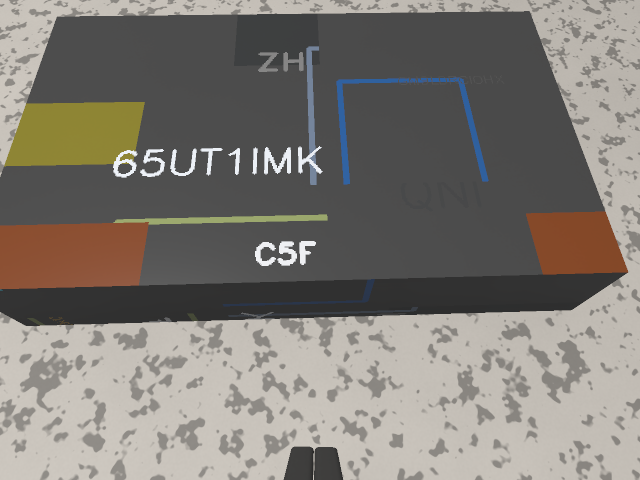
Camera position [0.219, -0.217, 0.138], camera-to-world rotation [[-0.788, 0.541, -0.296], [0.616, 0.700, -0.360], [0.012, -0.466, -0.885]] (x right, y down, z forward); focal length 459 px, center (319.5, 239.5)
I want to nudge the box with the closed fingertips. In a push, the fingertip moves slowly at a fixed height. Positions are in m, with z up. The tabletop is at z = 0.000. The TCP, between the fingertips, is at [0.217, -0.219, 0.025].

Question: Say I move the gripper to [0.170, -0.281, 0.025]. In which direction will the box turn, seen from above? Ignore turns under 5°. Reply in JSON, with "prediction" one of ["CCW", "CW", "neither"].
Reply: {"prediction": "neither"}

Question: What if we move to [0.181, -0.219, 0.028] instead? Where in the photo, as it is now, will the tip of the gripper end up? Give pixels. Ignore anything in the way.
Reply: [433, 360]

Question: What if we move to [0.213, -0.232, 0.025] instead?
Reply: [292, 406]
